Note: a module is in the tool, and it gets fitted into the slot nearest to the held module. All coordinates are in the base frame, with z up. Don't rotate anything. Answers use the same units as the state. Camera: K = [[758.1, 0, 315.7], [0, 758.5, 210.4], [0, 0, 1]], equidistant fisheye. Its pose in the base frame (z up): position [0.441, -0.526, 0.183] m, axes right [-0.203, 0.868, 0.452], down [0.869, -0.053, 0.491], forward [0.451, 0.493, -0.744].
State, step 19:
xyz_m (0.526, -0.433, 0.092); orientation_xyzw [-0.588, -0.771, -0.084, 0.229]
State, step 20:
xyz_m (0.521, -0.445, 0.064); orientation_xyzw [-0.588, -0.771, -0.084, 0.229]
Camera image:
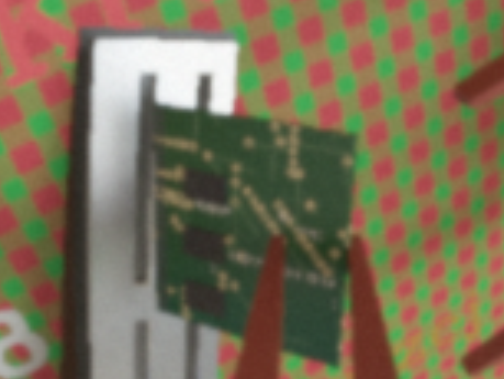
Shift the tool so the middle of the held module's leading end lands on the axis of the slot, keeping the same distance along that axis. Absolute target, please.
(0.517, -0.444, 0.063)

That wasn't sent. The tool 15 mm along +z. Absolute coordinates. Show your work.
Now at (0.521, -0.445, 0.064)
Move by (0.000, 0.000, 0.015)
x: 0.521 + 0.000 = 0.521
y: -0.445 + 0.000 = -0.445
z: 0.064 + 0.015 = 0.079
Final answer: (0.521, -0.445, 0.079)

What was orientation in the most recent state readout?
[-0.588, -0.771, -0.084, 0.229]
